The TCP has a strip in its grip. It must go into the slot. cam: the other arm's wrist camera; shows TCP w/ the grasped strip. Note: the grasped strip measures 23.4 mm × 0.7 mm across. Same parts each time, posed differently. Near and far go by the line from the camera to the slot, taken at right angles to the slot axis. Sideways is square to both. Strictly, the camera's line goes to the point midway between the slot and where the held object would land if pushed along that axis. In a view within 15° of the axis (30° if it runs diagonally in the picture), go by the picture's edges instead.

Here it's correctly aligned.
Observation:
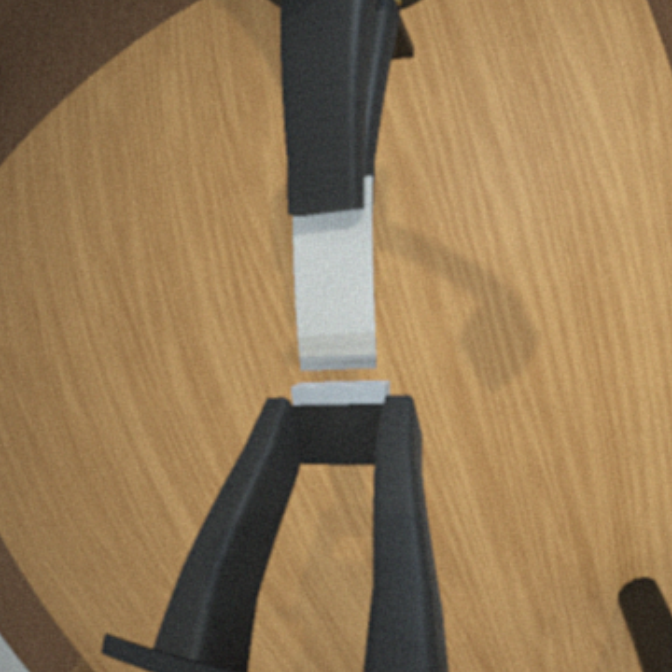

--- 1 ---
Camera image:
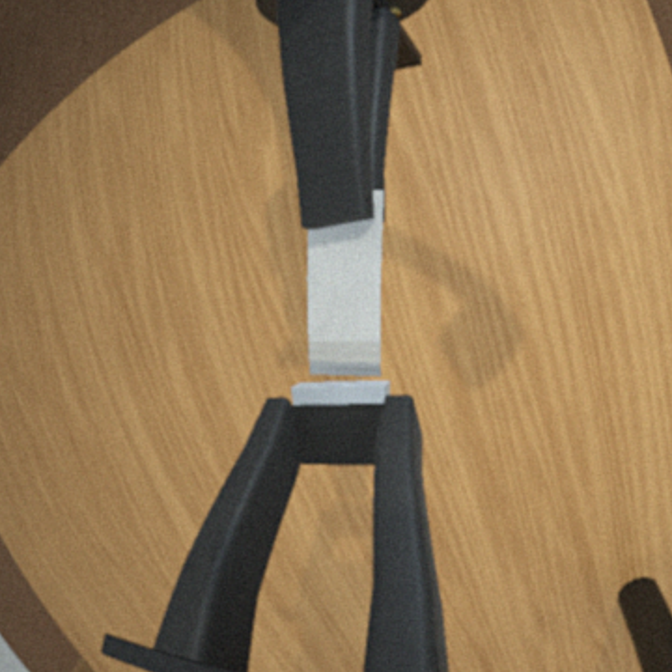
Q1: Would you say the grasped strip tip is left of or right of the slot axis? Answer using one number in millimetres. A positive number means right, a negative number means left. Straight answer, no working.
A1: +2

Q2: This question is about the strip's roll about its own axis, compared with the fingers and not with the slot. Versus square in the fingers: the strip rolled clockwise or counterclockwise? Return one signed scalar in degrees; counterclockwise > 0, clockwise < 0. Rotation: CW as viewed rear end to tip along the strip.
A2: 0
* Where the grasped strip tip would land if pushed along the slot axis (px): [344, 380]
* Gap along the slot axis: 2 mm

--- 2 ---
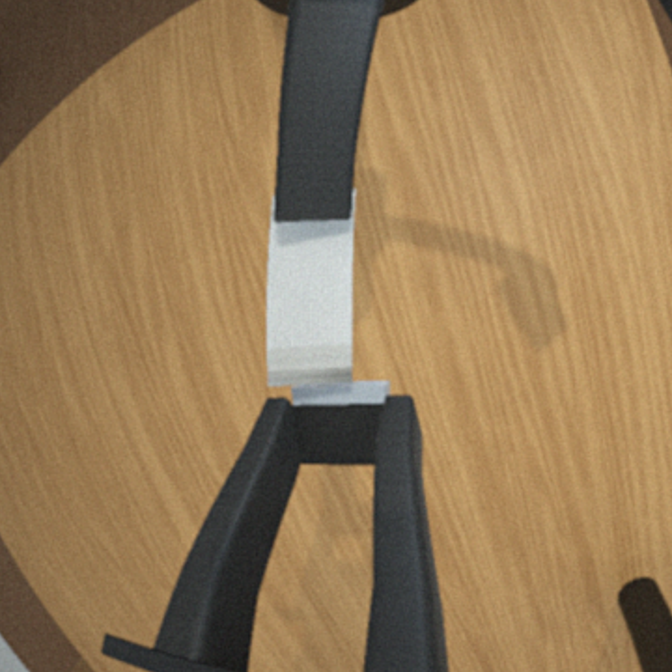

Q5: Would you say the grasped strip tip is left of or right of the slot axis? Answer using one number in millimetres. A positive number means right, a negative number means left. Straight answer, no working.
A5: -8

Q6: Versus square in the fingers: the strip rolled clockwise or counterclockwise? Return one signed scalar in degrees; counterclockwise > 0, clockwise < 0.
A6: -14
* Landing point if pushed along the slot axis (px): [310, 394]
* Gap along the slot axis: 3 mm
